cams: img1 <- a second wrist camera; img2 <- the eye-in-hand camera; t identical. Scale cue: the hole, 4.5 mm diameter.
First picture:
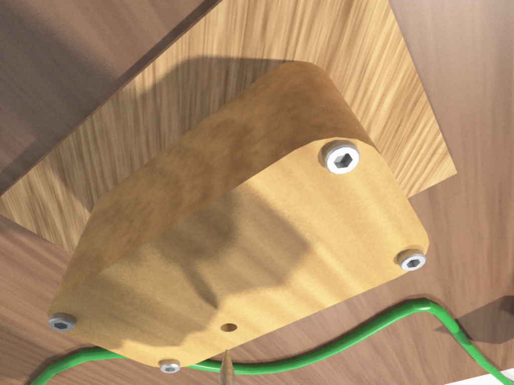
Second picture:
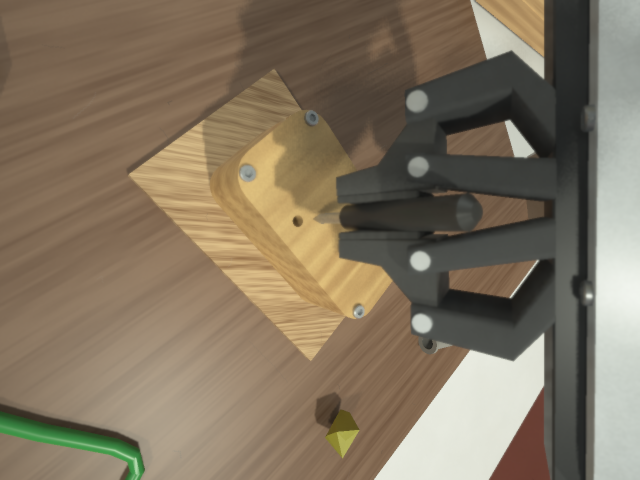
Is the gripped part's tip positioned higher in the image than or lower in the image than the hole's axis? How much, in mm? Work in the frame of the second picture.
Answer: Higher, 0.6 mm
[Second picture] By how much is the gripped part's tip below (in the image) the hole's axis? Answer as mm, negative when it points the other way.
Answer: -0.6
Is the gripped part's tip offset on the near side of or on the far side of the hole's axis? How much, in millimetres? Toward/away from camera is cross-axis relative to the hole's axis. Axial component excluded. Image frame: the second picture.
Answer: Far side, 2.7 mm
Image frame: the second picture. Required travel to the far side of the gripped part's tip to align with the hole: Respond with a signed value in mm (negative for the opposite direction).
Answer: -2.7
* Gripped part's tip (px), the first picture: (226, 349)
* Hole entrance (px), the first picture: (228, 327)
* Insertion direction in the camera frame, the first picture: [-0.08, -0.64, 0.76]
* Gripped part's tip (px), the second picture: (313, 218)
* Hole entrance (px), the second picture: (297, 221)
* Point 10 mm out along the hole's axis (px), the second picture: (311, 220)
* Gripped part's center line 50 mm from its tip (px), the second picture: (422, 214)
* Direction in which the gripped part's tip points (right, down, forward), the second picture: [-0.54, -0.03, 0.84]
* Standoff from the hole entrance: 7.0 mm
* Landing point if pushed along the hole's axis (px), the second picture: (303, 219)
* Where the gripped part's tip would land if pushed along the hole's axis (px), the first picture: (226, 322)
